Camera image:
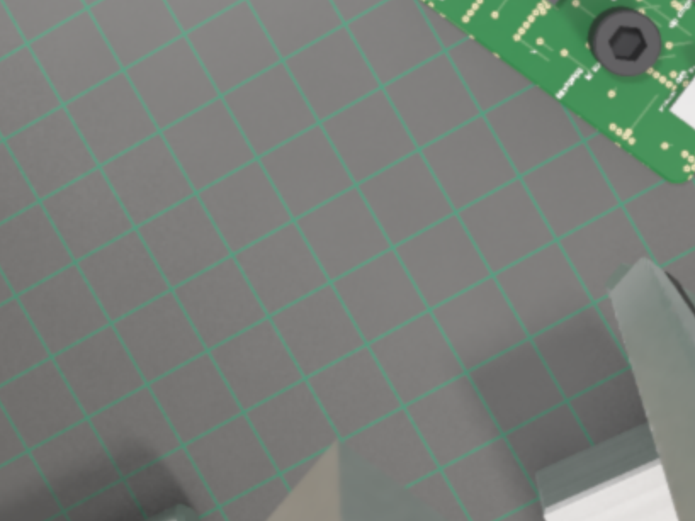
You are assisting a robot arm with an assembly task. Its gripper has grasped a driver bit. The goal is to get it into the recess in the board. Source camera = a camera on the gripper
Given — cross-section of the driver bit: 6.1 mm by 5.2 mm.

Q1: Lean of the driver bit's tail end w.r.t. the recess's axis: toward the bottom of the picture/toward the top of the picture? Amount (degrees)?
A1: Unclear from this view: somewhere between 32° up and 26° down. A closer look or another angle would help.

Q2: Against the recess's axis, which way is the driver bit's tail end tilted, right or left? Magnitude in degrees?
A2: Hard to tell from this view: probably between 14° left and 44° right. I'd look again from closer, or from another side.

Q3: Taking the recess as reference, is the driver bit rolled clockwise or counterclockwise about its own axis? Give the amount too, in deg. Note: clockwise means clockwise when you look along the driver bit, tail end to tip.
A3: Clockwise, 2°

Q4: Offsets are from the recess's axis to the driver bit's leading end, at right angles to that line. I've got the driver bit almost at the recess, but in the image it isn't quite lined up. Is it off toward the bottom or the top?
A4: bottom

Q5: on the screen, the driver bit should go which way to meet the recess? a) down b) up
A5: b
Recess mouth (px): (627, 43)
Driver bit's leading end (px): (631, 288)
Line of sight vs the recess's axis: 11°
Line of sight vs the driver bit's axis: 13°
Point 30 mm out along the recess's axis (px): (659, 65)
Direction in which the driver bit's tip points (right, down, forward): [0.06, 0.10, 0.99]

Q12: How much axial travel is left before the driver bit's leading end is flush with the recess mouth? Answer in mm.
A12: Hard to tell from nearly end-on: roughly 81 to 106 mm. A side view would settle it.
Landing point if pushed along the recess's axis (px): (550, 144)
